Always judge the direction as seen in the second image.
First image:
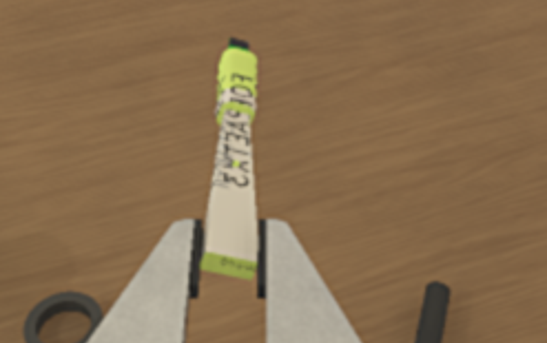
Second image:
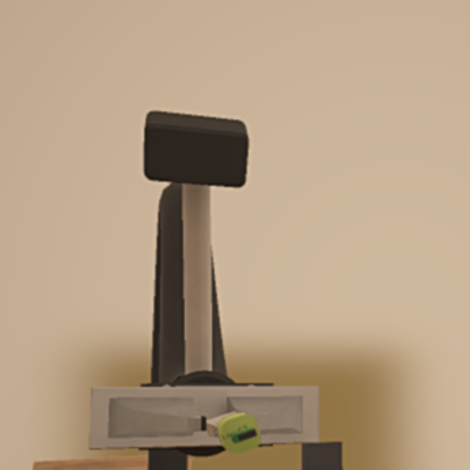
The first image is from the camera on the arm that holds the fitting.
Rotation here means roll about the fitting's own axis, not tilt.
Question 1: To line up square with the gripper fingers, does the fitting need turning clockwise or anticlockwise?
clockwise
